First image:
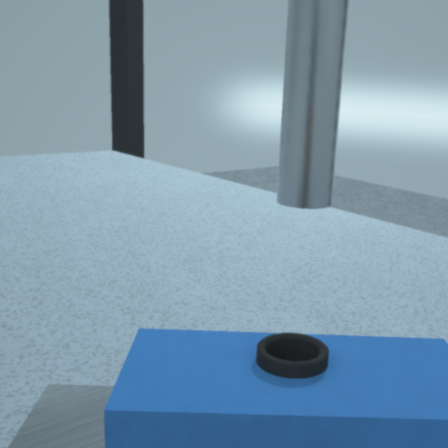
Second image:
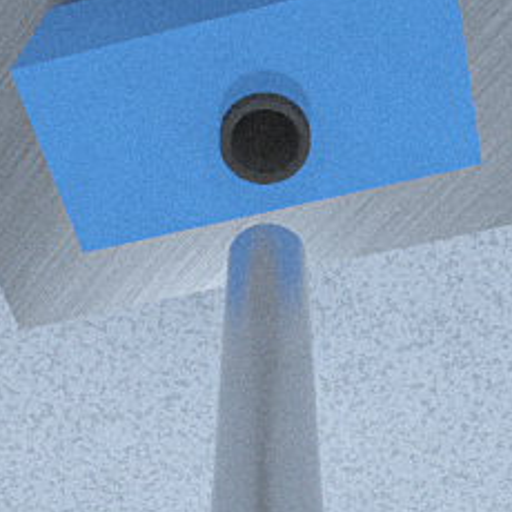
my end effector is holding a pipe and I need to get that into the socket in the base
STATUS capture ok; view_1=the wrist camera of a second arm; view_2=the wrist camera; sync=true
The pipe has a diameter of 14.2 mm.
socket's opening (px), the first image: [292, 347]
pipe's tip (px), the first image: [304, 202]
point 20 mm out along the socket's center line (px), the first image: [297, 276]
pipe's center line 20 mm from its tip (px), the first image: [309, 123]
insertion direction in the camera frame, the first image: [-0.05, 0.96, 0.28]
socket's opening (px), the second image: [264, 143]
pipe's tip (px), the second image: [267, 258]
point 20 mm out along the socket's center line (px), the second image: [264, 185]
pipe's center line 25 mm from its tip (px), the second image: [267, 337]
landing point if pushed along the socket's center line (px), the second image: [267, 168]
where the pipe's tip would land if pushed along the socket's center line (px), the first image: [294, 338]
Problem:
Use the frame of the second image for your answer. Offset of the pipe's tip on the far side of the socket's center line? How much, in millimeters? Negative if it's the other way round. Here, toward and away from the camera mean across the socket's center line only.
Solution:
+5.6
